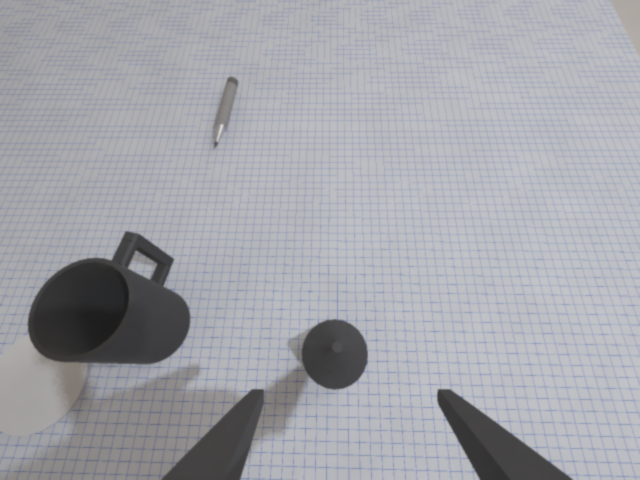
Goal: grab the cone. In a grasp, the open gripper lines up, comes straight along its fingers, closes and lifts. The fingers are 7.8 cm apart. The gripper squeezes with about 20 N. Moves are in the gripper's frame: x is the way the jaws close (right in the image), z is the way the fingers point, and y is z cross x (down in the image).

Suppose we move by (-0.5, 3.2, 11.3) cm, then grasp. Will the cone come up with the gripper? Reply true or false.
true

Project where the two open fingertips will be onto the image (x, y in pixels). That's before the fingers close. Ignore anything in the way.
(286, 358) and (382, 358)

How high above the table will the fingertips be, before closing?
3.7 cm

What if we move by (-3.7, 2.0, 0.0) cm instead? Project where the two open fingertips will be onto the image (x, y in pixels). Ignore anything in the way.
(183, 438) and (354, 439)

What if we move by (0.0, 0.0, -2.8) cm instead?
(248, 437) and (464, 438)
